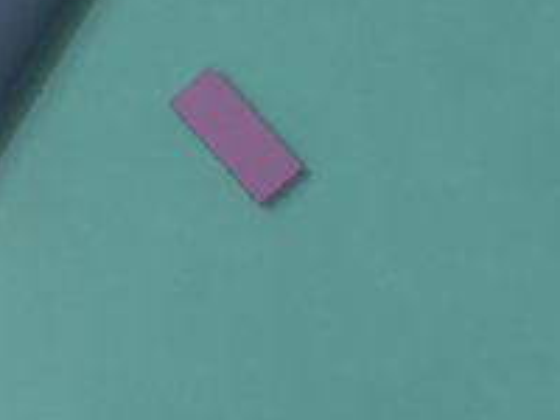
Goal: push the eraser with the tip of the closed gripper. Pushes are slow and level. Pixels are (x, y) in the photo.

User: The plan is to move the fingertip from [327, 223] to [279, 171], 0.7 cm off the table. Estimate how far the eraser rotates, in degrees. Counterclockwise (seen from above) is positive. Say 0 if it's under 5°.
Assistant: 0
